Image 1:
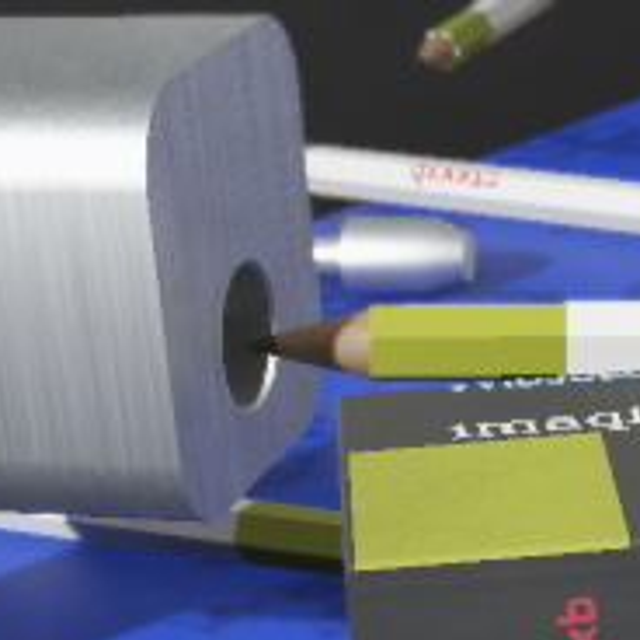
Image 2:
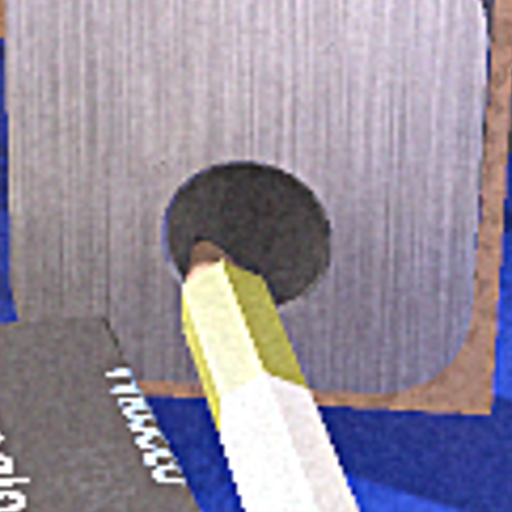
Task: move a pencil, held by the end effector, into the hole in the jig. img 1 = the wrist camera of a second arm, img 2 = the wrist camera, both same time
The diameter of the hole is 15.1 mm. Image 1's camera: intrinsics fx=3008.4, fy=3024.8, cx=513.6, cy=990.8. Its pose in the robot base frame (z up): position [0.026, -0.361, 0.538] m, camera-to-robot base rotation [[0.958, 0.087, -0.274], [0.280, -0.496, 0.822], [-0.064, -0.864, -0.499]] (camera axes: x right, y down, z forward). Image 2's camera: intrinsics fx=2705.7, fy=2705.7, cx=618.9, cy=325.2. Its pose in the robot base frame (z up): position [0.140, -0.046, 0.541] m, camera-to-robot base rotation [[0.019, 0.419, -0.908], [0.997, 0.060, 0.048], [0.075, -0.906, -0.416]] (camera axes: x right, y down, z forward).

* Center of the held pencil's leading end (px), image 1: (246, 345)
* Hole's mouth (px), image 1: (250, 336)
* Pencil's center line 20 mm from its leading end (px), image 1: (434, 343)
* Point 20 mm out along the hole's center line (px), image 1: (426, 341)
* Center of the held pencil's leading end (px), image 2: (198, 237)
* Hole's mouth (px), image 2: (246, 240)
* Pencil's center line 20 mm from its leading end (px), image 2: (236, 338)
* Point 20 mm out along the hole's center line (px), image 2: (222, 329)
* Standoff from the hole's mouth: 1 mm
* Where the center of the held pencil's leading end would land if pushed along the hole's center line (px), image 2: (200, 232)
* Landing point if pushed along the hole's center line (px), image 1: (235, 345)
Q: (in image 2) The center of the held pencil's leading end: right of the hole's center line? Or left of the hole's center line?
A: Left
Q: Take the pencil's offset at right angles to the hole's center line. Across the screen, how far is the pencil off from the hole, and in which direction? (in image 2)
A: 4 mm to the left
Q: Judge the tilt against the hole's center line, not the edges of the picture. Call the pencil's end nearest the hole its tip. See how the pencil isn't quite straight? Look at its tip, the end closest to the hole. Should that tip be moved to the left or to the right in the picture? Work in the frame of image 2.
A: Right
